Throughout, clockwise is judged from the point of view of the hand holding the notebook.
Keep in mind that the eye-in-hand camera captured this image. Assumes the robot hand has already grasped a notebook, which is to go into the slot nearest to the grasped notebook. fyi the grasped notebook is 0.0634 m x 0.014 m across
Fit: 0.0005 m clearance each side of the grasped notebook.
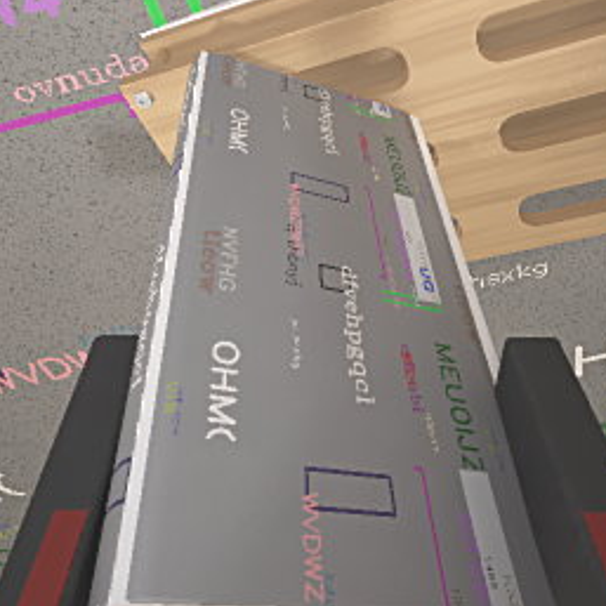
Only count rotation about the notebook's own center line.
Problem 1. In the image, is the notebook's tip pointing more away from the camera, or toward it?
Away
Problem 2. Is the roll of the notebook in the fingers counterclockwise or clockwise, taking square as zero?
Clockwise
